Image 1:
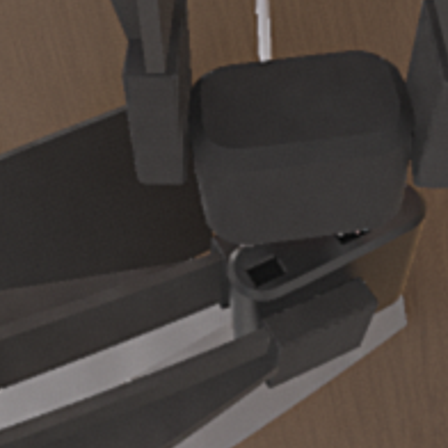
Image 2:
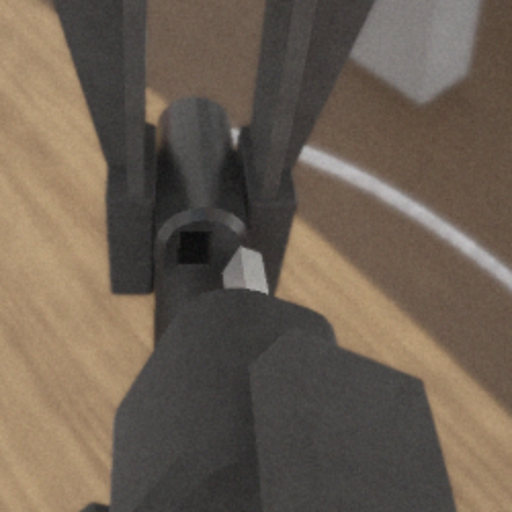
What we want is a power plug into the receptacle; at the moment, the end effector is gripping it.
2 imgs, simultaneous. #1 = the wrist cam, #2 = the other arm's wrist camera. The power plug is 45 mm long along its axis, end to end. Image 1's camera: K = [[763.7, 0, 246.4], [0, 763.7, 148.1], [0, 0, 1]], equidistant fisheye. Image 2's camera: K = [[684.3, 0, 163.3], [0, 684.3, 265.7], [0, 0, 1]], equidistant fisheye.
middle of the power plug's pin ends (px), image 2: (212, 305)
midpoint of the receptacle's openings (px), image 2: (190, 296)
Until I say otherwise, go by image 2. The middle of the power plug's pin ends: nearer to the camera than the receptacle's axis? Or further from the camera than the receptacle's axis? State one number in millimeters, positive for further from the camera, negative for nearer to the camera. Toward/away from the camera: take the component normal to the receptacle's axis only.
1
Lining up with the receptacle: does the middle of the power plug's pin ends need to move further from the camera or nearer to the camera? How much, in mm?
1 mm nearer
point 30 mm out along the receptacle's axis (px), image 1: (315, 166)
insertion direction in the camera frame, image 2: [-0.01, -0.68, 0.73]
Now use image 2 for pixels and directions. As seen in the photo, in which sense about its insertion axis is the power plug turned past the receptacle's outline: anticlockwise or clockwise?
clockwise
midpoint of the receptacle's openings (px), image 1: (309, 249)
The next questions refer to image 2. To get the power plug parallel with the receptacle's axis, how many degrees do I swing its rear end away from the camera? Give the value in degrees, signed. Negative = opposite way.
3
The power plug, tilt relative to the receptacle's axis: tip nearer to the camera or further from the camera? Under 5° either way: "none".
none
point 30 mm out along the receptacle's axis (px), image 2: (197, 438)
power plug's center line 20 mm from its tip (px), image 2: (220, 392)
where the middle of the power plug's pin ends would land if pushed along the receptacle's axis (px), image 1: (302, 236)
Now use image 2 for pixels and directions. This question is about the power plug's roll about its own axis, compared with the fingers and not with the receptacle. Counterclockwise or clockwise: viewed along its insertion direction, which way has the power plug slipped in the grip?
It has slipped counterclockwise in the grip.
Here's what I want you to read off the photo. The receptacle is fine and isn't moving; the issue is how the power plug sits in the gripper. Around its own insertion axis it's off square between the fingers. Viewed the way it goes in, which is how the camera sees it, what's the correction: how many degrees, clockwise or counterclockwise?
7 degrees clockwise
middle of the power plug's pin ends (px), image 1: (302, 232)
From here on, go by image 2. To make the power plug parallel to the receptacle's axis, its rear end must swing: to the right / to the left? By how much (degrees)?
0°
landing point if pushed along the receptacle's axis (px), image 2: (211, 298)
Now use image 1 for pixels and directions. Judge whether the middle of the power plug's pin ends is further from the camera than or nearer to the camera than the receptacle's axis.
further
